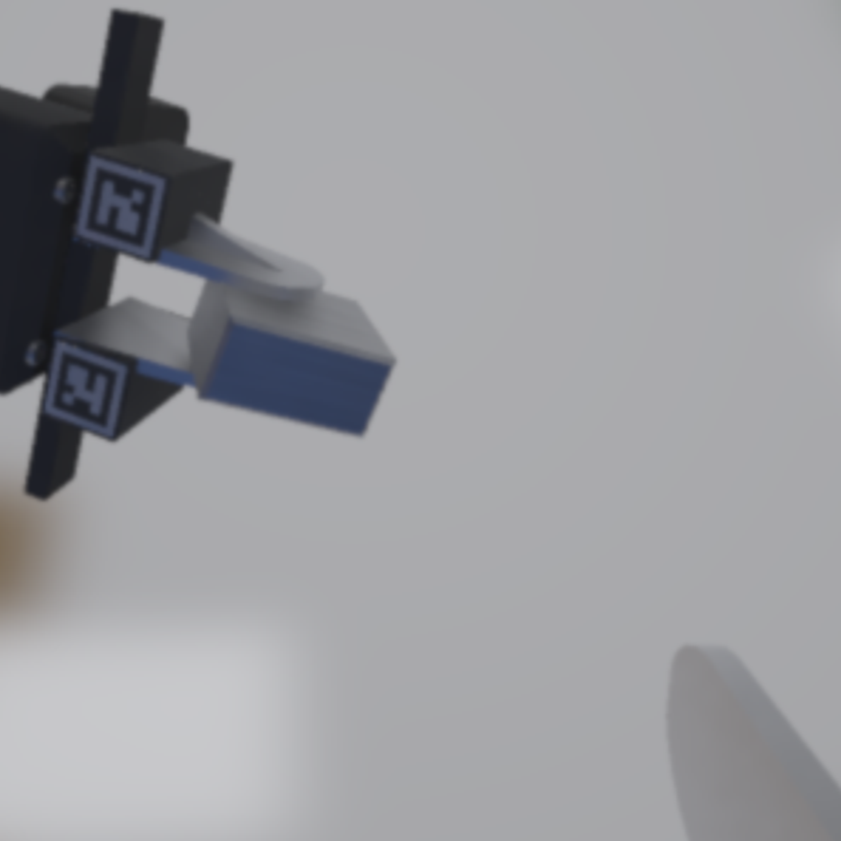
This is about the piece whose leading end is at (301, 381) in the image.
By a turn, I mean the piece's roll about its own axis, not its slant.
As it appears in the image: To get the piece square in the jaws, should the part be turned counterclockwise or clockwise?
Counterclockwise

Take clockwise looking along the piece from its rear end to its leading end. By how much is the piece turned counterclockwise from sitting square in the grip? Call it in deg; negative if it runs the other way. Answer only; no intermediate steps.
7

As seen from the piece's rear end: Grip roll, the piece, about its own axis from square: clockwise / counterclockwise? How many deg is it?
7 degrees counterclockwise

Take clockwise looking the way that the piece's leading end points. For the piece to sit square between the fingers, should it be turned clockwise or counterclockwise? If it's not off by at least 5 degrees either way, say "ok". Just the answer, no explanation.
Clockwise
